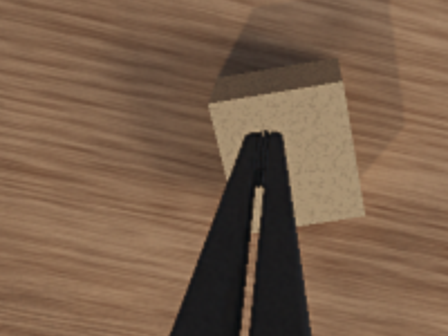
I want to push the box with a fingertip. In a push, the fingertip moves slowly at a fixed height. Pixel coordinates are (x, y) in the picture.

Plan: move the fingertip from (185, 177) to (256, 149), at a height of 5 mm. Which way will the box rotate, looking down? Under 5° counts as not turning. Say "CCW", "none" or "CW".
none

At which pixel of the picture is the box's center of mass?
(289, 145)

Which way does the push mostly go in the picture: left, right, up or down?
right
